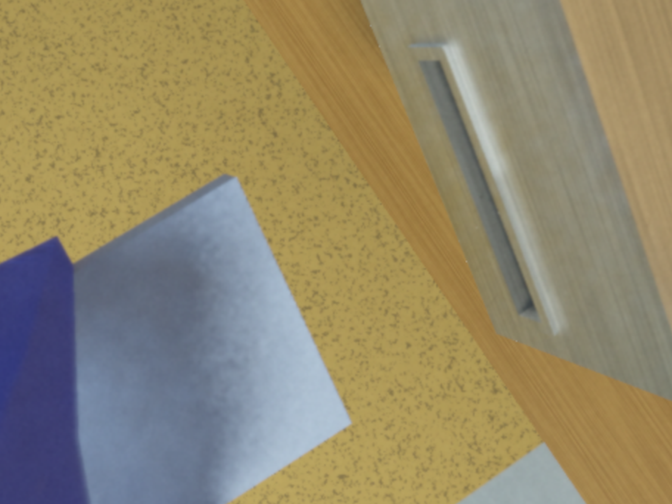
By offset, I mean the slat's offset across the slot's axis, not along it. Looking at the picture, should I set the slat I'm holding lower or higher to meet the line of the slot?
lower

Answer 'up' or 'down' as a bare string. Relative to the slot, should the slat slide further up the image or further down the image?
down

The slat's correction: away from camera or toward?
Toward the camera.

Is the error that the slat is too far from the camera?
Yes

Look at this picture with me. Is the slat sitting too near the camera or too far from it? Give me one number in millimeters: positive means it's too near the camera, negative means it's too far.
-5.0 mm
